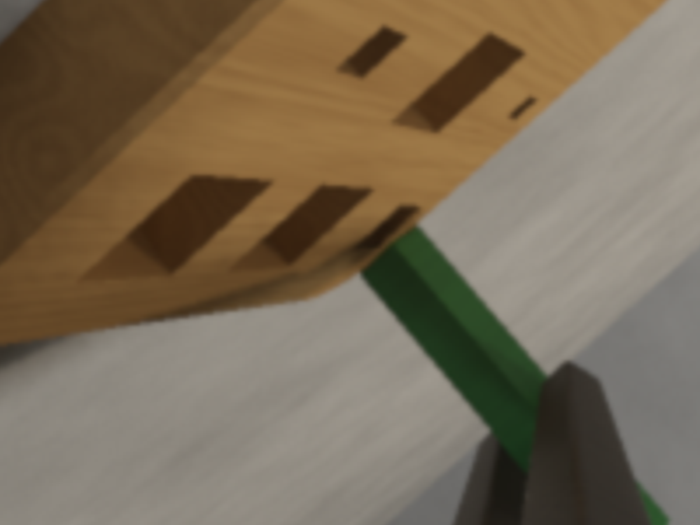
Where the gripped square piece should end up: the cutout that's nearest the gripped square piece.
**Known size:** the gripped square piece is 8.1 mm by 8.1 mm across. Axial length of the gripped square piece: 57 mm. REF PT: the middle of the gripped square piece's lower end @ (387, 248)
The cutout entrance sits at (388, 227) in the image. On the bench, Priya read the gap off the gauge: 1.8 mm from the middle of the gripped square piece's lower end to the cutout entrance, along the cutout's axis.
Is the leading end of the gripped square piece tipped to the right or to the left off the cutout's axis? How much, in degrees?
3° left
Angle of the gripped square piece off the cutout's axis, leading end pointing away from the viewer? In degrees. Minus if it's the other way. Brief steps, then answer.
If it were straight, the gripped square piece would be seen about 76° from end-on
It's seen about 86° from end-on
Its tail end leans 86 - 76 = 10° away from the viewer, so its leading end points toward the viewer
=> -10
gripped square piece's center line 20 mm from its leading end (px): (475, 351)
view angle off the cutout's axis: 76°
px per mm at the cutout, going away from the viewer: 1.7
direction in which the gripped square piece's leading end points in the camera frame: [-0.66, -0.75, 0.08]
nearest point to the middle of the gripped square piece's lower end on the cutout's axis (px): (396, 237)
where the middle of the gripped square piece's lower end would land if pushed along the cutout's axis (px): (380, 238)
